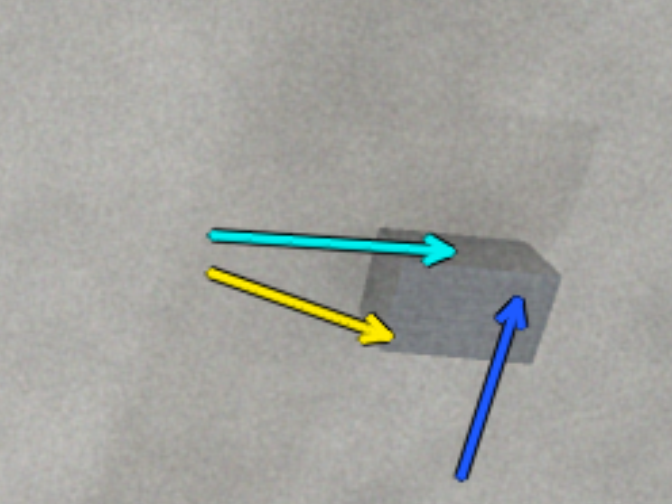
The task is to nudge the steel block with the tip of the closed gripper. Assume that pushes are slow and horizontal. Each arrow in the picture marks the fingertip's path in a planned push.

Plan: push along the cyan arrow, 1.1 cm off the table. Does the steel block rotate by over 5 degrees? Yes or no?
Yes

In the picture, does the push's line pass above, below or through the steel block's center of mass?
Above it

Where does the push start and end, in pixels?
From (213, 235) to (449, 251)
